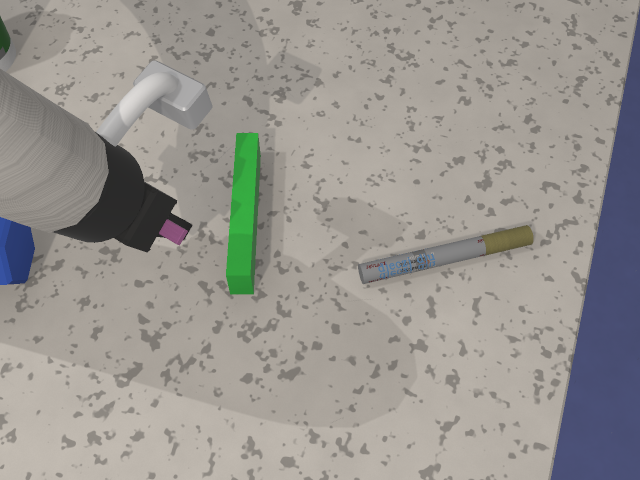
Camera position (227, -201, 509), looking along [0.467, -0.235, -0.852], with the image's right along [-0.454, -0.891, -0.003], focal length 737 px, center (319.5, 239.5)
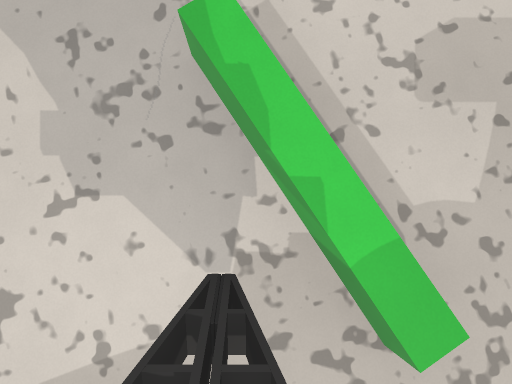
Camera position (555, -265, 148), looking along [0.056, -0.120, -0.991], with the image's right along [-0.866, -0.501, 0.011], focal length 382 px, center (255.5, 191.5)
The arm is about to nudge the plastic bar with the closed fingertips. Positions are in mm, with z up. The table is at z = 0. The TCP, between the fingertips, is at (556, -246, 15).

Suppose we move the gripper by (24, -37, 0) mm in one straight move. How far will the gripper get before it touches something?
All the way

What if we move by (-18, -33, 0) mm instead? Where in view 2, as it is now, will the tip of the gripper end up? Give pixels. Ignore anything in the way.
(313, 234)

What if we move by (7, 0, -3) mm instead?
(205, 280)

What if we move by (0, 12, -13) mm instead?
(208, 315)
